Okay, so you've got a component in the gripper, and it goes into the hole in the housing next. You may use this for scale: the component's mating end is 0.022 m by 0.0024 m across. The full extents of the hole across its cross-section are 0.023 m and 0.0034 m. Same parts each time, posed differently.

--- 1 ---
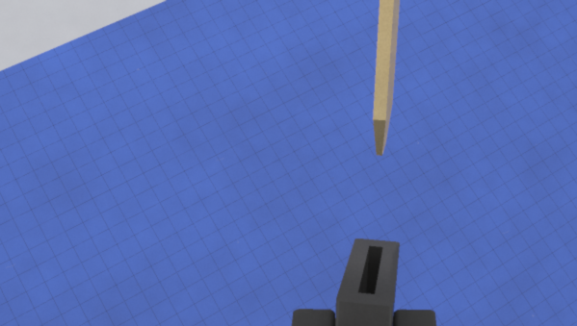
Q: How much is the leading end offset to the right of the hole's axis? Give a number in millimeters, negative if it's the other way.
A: 0.4
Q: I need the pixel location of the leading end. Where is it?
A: (381, 149)

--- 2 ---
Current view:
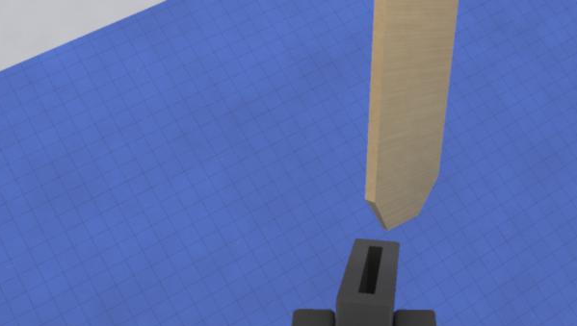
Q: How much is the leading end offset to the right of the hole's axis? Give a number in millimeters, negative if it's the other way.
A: 5.7
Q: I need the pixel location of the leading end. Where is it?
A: (401, 221)

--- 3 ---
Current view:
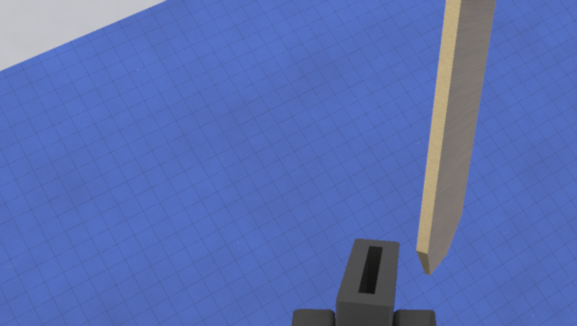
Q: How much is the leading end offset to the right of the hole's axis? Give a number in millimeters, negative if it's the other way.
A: 14.0
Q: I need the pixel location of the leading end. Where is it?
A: (436, 263)

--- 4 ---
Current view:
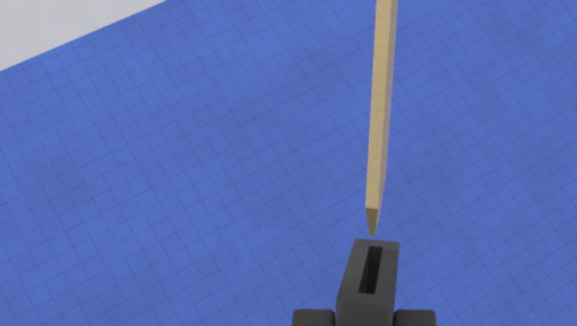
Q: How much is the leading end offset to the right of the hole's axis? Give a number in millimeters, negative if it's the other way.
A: 0.0
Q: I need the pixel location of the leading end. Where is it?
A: (374, 225)

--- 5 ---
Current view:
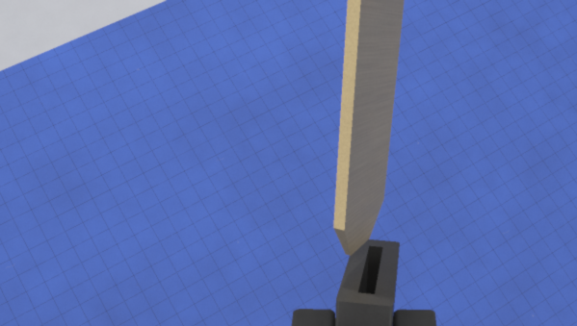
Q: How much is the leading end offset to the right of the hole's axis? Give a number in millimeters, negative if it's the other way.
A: -3.3
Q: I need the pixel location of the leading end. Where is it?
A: (358, 246)

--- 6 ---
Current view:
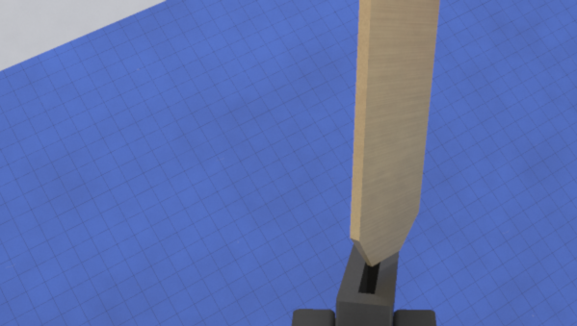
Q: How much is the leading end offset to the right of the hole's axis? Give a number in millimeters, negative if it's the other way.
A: 2.6
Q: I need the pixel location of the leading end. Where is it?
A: (384, 257)

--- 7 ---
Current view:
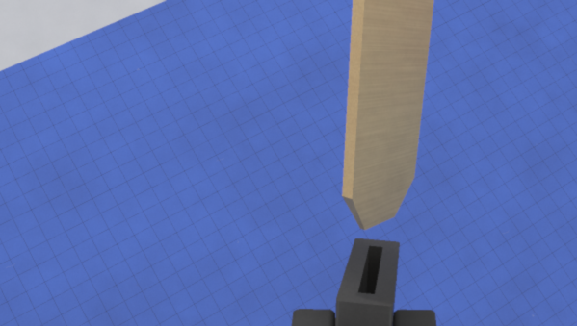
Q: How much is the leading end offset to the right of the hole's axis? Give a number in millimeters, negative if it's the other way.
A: 0.7
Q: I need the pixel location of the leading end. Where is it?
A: (378, 222)

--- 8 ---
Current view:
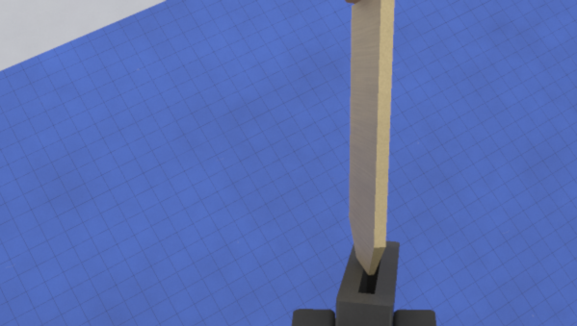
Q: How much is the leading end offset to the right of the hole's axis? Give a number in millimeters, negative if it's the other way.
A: -1.6
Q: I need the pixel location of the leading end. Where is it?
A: (364, 265)
